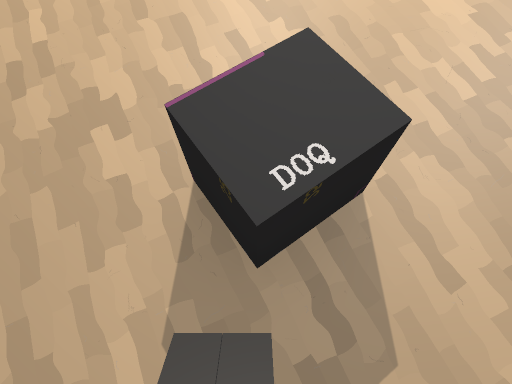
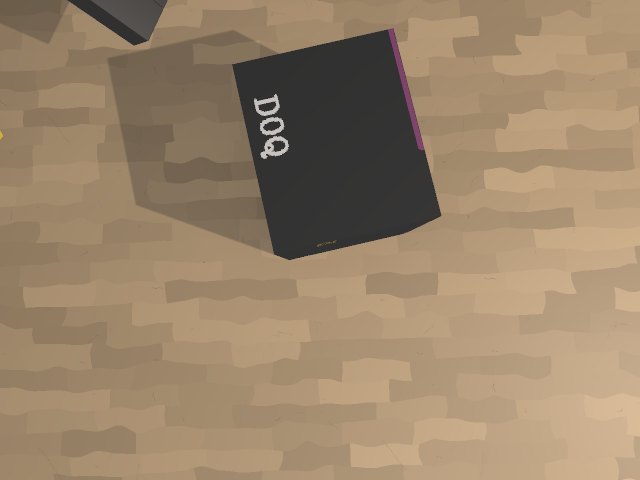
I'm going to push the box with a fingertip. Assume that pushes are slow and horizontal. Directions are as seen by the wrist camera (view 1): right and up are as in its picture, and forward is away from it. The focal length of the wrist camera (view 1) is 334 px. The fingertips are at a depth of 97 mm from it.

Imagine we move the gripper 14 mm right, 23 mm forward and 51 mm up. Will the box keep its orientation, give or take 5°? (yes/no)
yes

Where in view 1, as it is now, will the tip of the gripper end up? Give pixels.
[269, 182]

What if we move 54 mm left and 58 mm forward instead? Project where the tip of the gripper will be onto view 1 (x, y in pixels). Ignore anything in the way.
[120, 293]

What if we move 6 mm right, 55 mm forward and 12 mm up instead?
[249, 269]
